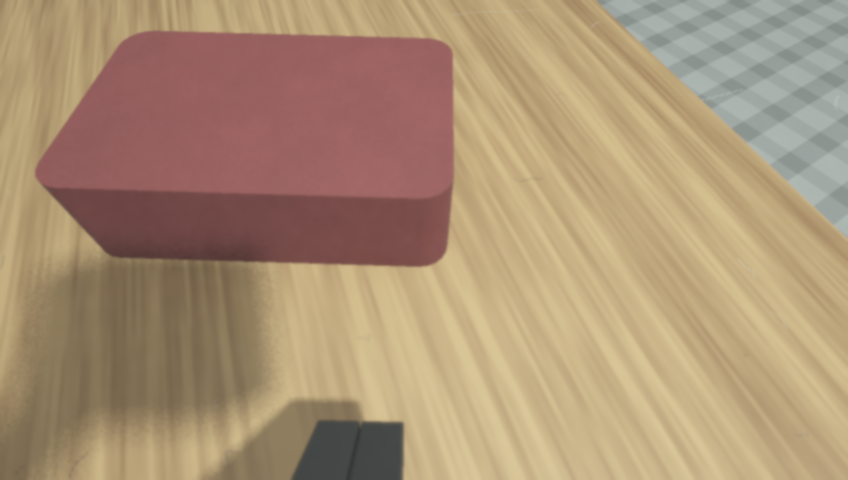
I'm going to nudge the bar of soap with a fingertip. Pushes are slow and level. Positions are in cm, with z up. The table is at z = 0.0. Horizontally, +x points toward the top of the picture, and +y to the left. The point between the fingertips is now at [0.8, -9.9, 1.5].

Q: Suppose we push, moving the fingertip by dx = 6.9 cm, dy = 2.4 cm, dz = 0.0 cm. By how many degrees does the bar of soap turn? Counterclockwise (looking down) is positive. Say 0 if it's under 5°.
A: 0

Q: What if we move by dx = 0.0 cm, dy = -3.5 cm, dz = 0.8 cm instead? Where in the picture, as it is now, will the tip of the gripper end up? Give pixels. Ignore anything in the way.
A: [575, 464]
